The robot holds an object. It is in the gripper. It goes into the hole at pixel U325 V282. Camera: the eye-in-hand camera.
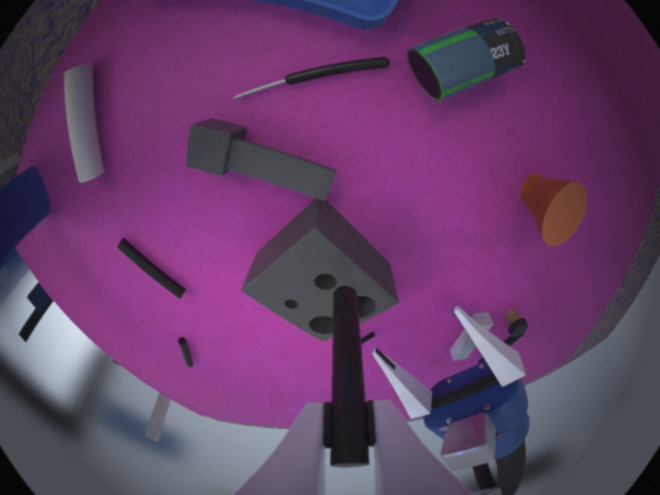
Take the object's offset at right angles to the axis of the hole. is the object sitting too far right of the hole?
yes

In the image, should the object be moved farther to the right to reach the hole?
No

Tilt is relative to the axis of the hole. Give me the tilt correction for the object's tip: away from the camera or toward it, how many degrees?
Toward the camera, 5°

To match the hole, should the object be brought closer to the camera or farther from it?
Farther

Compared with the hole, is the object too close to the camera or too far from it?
Too close

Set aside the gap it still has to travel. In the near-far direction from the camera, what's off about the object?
It's too near the camera.
